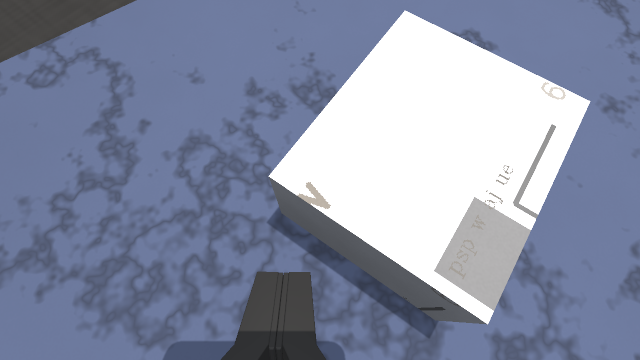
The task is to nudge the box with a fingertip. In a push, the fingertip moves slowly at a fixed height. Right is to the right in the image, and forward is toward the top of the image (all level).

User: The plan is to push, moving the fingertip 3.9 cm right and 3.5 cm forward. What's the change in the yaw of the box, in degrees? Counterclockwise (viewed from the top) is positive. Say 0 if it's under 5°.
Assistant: 0
